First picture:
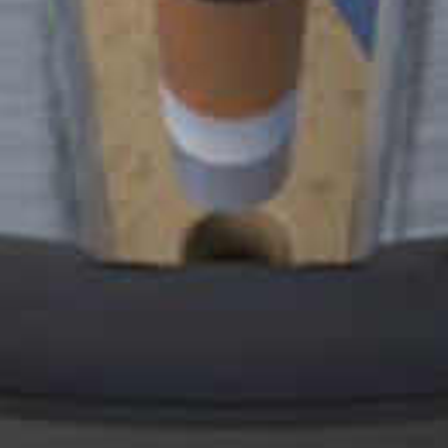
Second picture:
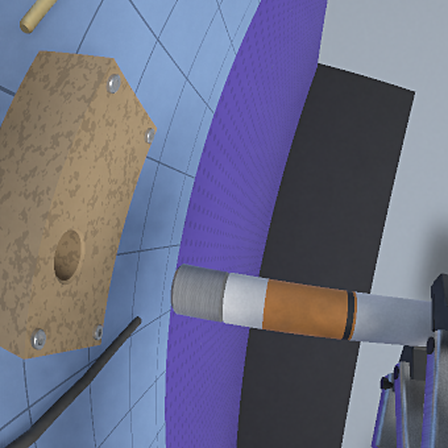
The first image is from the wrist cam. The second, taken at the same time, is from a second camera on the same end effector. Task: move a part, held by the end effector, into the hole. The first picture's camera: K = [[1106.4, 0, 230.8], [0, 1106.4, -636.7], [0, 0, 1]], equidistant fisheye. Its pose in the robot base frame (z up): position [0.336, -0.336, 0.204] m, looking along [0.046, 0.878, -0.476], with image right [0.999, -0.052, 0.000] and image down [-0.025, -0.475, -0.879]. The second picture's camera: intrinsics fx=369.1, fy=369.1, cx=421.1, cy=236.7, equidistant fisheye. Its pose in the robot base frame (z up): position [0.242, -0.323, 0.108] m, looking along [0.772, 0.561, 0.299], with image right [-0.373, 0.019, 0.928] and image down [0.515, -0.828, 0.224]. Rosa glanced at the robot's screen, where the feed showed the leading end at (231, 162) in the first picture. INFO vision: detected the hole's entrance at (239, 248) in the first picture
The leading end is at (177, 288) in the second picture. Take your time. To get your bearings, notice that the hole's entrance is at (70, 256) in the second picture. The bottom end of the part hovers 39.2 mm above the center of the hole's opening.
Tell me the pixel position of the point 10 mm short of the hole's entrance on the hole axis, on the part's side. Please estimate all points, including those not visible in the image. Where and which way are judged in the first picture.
(239, 230)

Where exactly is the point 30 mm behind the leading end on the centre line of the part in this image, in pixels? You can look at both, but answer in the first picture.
(231, 39)

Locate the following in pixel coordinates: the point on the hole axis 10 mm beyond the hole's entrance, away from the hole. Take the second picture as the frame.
(94, 264)

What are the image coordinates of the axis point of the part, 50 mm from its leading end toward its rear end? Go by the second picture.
(351, 316)

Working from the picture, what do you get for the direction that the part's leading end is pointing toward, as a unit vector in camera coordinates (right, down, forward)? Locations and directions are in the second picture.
[-0.93, -0.17, -0.34]

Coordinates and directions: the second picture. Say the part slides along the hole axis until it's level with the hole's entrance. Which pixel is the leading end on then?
(68, 254)

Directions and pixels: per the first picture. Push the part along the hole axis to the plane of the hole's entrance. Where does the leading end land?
(231, 248)

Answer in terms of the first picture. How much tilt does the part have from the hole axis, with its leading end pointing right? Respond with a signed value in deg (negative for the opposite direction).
0

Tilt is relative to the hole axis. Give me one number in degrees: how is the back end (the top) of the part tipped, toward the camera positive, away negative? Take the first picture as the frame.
-4°

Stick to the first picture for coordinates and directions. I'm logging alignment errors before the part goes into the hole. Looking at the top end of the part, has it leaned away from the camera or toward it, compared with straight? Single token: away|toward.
away

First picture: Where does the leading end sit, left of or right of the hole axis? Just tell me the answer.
Left

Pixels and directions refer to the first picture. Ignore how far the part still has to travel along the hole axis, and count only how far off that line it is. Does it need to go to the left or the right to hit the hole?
right
